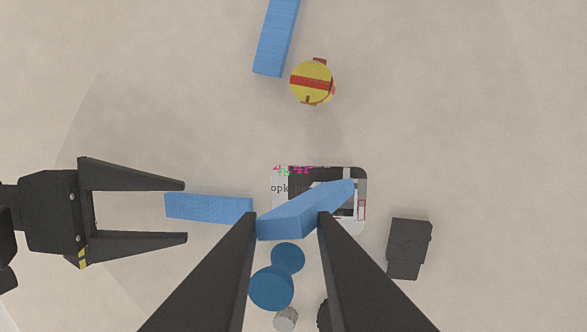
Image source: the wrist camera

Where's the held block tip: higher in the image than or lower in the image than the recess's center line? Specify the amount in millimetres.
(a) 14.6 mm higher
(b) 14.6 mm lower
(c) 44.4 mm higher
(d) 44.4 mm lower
a

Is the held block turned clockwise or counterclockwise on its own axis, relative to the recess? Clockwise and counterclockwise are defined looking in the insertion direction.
Counterclockwise

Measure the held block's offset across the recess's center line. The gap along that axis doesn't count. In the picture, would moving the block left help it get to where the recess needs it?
Yes

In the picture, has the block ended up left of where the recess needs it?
No

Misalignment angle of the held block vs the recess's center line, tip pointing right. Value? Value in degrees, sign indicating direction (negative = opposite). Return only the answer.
14

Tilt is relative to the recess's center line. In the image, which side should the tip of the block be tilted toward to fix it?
Left

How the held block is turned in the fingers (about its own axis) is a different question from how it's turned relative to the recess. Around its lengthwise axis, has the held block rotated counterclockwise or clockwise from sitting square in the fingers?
Counterclockwise
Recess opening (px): [332, 204]
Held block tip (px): [338, 187]
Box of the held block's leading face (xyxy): [321, 177, 355, 196]
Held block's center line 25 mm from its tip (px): [326, 195]
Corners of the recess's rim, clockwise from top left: [312, 191], [354, 193], [353, 216], [312, 214]
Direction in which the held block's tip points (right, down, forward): [0.44, -0.14, 0.89]
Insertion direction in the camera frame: [0.21, -0.14, 0.97]
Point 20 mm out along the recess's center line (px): [330, 212]

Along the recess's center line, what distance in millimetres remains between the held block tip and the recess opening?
Hard to tell at this size: about 0 to 15 mm. A closer look would settle it.
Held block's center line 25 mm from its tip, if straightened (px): [336, 195]
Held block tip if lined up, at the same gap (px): [332, 206]
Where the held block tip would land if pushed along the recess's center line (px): [338, 185]
